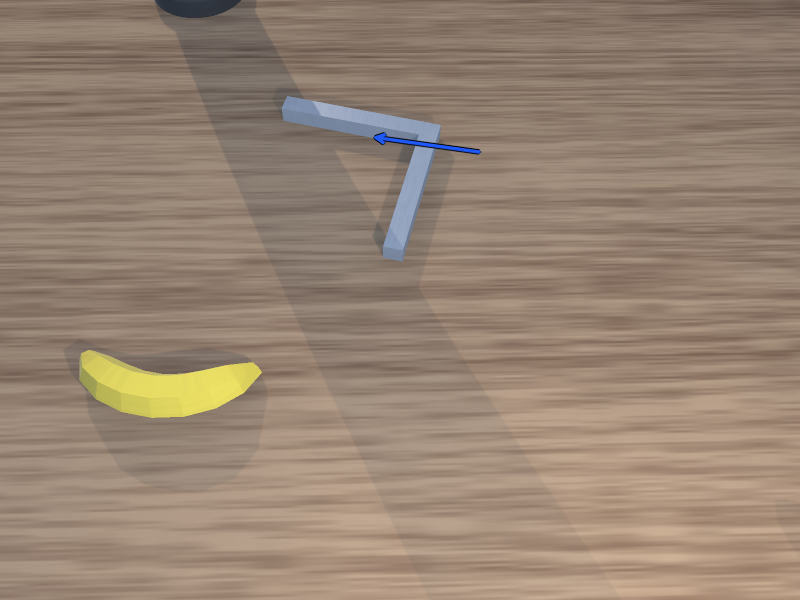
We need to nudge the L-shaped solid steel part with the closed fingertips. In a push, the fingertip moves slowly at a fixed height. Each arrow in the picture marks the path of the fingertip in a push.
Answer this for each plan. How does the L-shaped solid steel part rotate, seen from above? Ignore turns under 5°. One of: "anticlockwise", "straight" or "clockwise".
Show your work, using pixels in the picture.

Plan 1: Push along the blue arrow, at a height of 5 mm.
Center of mass: (383, 155)
Path: (478, 151) to (375, 137)
Looking along the push, its line passes 19 mm right of the center of mass.
Pushing on the right turns it counterclockwise.
Answer: anticlockwise
